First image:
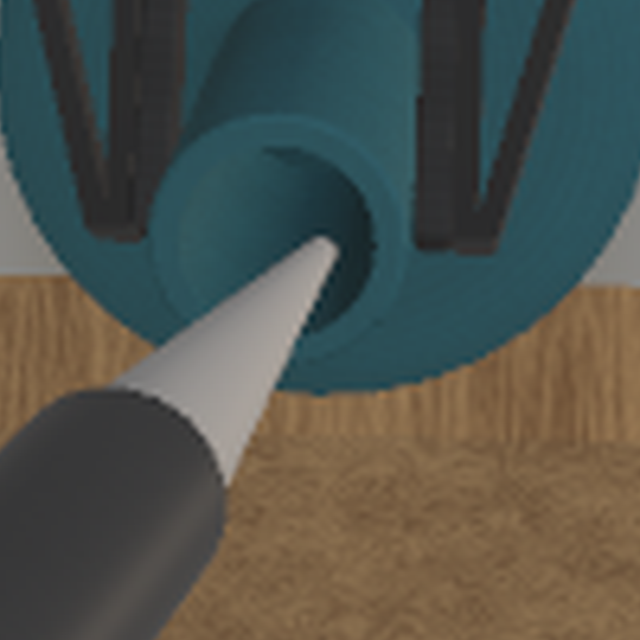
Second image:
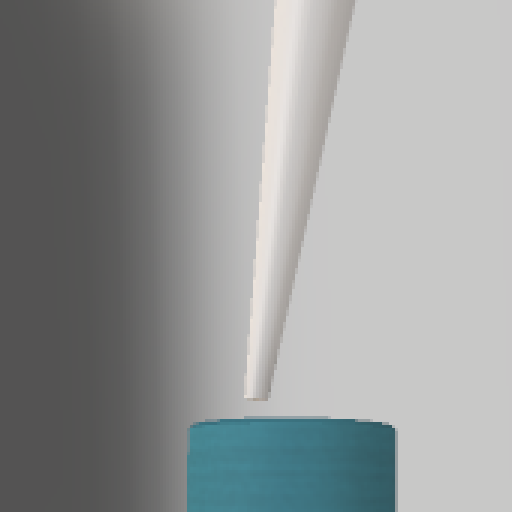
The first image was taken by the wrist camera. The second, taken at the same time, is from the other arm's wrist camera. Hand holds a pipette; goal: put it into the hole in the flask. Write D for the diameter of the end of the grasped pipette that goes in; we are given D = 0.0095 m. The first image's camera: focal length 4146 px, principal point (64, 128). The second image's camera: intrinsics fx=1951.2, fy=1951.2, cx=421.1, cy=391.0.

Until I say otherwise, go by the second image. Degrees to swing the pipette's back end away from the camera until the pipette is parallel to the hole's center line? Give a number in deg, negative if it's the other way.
0
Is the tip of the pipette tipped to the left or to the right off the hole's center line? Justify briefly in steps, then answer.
Tip at (256, 399)
30 mm back along its center line: (310, 34)
If it were straight, that would be at (259, 29)
The difference has a component of 51.0 px to the right
At about 12.4 px/mm, that's 51.0 / 12.4 = 4.1 mm
Its back end leans asin(4.1 / 30) = 8° that way, so its tip points to the left
Answer: left
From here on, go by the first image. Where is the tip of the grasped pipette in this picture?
(320, 252)
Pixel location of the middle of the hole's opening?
(276, 243)
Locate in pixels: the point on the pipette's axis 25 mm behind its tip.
(239, 349)
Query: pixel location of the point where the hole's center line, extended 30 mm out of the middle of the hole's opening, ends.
(245, 357)
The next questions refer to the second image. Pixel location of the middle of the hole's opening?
(292, 425)
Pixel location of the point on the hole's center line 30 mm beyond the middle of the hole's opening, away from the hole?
(294, 54)
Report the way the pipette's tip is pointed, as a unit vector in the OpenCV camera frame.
[-0.14, 0.98, -0.11]
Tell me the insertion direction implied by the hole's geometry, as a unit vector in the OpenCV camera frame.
[0.00, 1.00, -0.10]
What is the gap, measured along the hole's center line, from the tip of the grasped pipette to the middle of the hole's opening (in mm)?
2.1
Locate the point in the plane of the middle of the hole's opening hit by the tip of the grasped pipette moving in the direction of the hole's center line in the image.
(256, 425)
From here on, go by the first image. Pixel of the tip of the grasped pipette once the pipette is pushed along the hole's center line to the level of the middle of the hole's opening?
(322, 244)
